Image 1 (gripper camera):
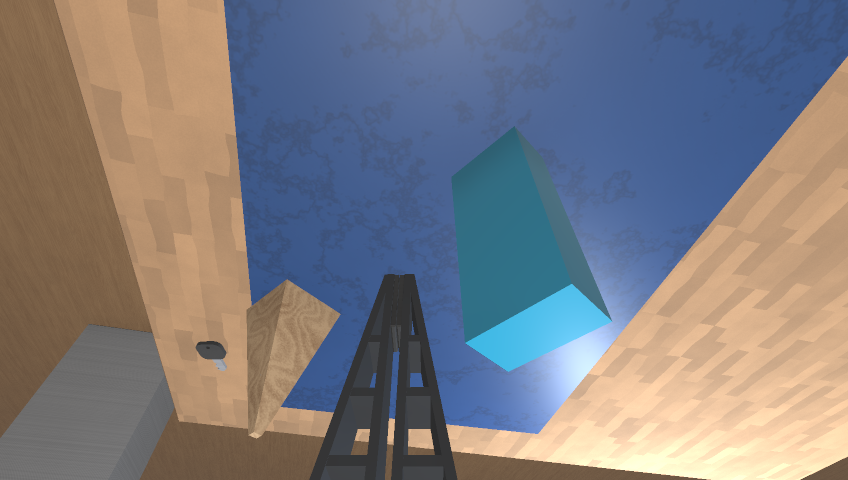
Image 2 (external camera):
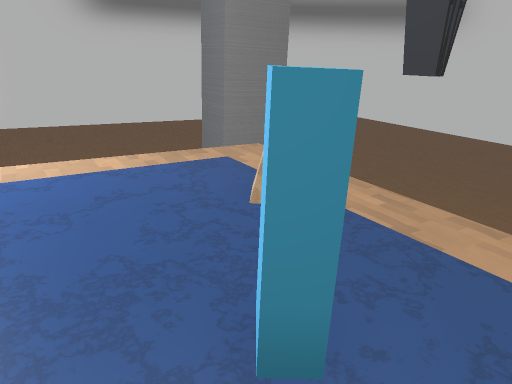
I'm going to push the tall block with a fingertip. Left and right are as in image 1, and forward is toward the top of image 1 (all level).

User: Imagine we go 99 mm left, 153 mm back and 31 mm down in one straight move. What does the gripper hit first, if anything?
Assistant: The wooden pyramid
